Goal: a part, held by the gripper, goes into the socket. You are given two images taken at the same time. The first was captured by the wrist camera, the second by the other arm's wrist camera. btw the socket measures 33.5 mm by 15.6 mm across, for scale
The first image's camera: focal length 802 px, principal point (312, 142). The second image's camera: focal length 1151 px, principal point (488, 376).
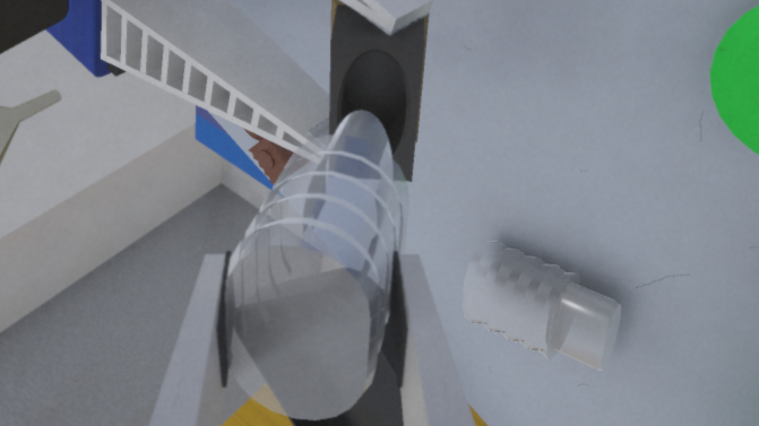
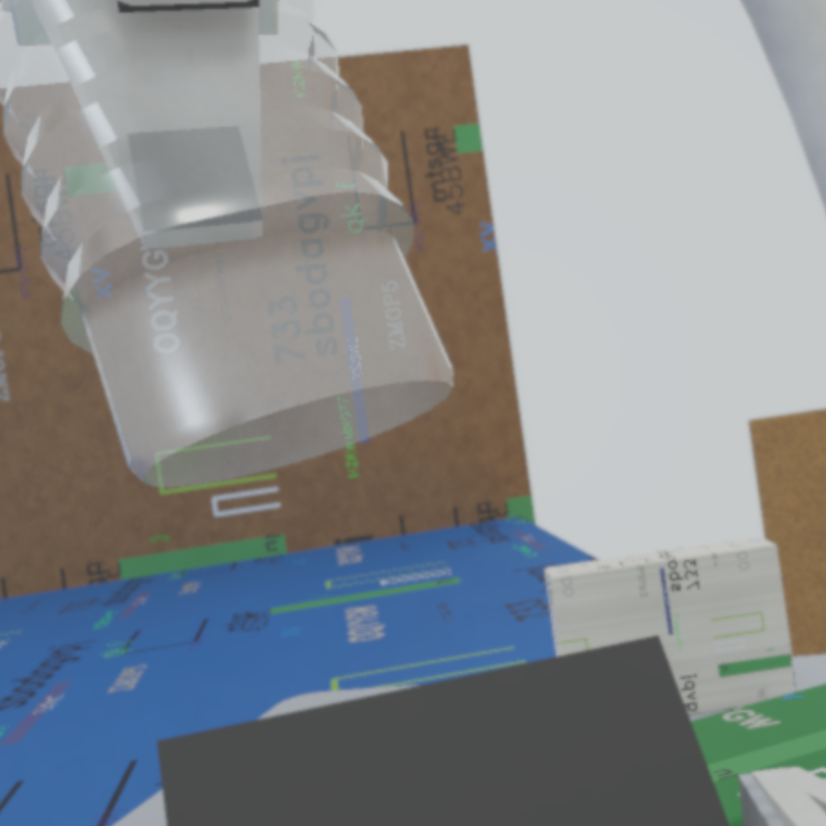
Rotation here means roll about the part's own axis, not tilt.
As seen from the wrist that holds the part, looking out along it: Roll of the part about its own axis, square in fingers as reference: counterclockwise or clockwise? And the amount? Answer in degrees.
Clockwise, 2 degrees
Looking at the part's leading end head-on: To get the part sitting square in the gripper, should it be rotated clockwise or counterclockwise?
Clockwise
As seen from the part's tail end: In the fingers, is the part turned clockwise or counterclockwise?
Clockwise
